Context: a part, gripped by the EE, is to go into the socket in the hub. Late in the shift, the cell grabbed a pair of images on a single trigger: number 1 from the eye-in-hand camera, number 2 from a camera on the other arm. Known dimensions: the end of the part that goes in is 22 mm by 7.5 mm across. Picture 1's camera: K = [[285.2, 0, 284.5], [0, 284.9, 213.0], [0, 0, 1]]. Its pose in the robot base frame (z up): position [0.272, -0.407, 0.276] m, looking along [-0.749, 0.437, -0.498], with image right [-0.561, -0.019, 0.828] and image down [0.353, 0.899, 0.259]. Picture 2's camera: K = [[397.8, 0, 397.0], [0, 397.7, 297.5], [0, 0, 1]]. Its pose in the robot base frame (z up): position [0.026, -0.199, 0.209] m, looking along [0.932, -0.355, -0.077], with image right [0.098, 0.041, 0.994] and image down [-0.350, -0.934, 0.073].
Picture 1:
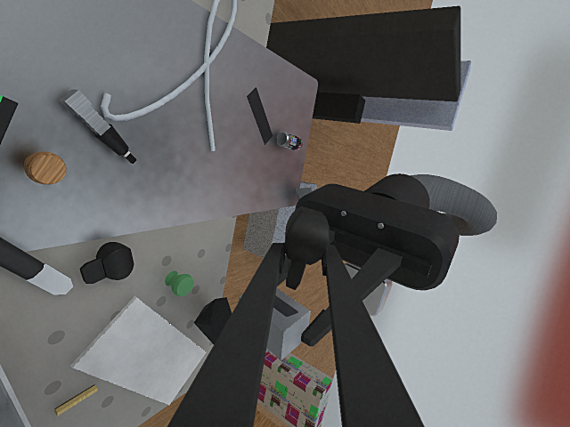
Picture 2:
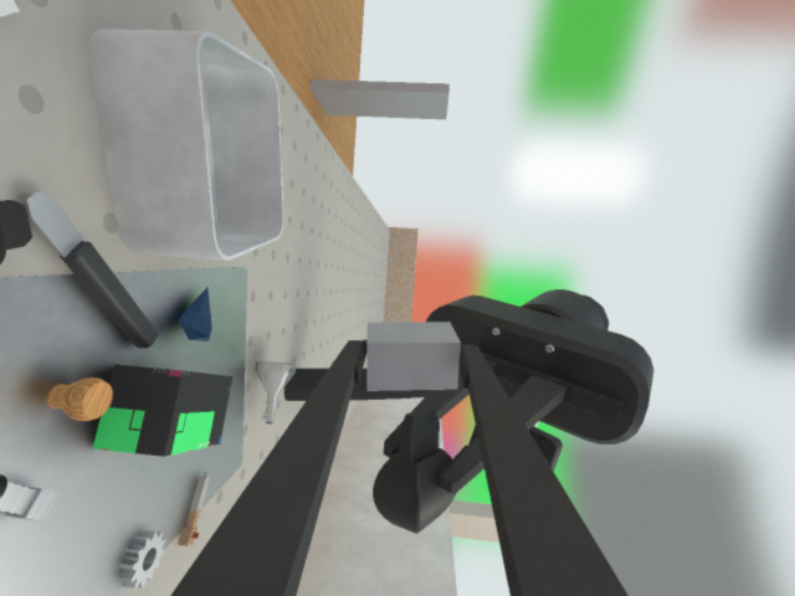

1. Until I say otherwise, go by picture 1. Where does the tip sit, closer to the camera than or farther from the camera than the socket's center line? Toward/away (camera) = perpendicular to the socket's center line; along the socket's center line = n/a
farther
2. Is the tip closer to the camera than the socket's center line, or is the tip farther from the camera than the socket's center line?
farther
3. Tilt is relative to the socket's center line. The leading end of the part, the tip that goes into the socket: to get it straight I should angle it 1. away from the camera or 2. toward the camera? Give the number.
1
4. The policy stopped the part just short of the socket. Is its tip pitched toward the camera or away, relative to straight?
Its tip is pitched toward the camera.
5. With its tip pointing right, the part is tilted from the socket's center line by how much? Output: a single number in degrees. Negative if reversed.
-11
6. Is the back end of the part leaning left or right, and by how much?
Right, 11°
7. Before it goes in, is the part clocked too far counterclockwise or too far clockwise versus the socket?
clockwise
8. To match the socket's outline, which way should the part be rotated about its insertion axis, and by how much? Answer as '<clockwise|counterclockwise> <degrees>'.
counterclockwise 50
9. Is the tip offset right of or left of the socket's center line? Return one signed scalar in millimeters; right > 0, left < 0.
5.1
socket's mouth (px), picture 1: (279, 304)
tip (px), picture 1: (290, 283)
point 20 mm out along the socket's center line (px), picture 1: (281, 275)
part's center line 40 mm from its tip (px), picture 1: (311, 216)
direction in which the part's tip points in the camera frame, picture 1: [-0.28, 0.95, 0.14]
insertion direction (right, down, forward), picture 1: [-0.07, 0.91, 0.41]
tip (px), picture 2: (419, 412)
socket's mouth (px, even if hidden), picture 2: (417, 378)
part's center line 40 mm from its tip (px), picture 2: (417, 511)
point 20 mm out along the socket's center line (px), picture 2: (415, 419)
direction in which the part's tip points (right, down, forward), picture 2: [0.02, -1.00, 0.04]
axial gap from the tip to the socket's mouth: 11.4 mm
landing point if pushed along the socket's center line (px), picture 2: (420, 387)
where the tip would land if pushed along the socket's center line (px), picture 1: (288, 299)
